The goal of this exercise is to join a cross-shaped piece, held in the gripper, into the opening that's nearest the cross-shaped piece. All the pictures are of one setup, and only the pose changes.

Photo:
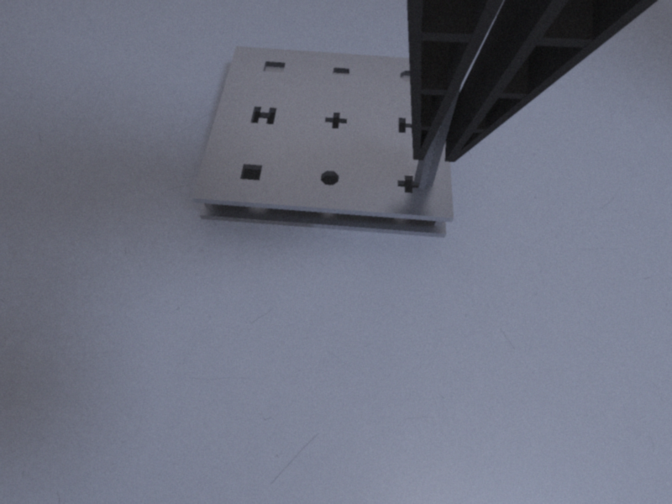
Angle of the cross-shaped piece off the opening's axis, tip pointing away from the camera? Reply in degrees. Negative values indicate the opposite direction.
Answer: -2
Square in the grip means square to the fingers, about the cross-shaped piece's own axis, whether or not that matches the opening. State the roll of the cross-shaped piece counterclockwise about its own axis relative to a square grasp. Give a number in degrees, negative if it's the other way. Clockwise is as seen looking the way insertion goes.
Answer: -16

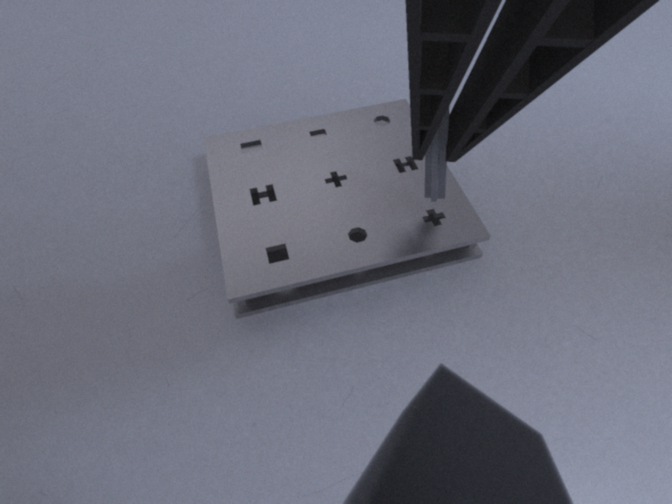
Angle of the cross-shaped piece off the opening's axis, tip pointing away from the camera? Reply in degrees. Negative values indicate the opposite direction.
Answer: -15
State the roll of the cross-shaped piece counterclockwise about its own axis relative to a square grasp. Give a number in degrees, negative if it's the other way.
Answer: -14

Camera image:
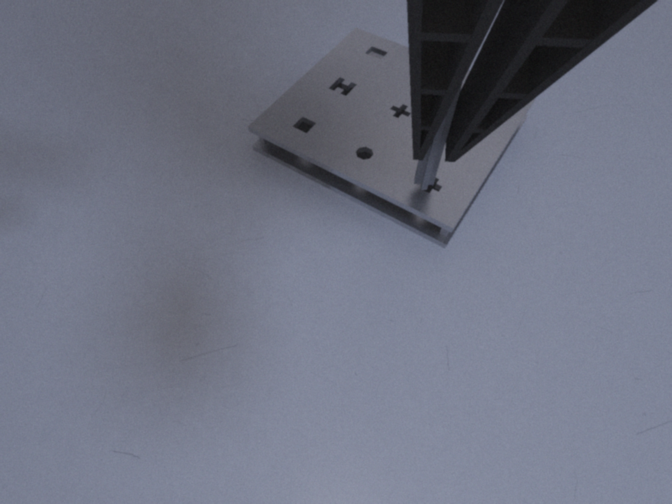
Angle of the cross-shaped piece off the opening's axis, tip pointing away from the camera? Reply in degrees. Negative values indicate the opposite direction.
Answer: 0
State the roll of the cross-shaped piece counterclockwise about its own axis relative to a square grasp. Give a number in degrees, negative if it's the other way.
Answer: 0

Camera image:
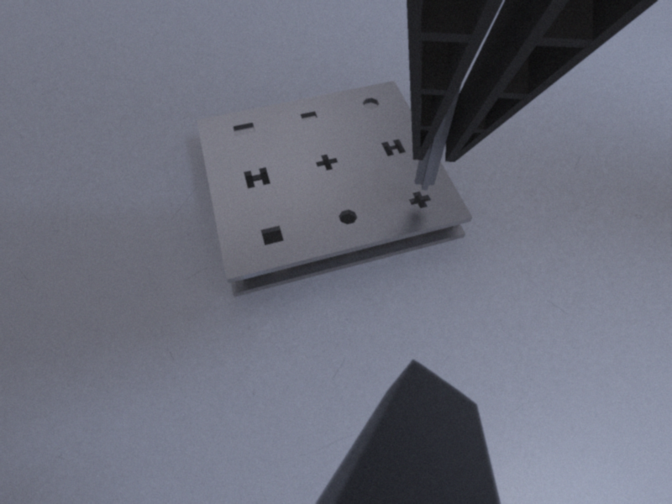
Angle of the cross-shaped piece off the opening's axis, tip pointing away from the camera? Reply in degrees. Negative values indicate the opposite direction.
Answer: 0
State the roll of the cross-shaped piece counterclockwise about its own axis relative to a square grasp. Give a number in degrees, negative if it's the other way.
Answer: 0
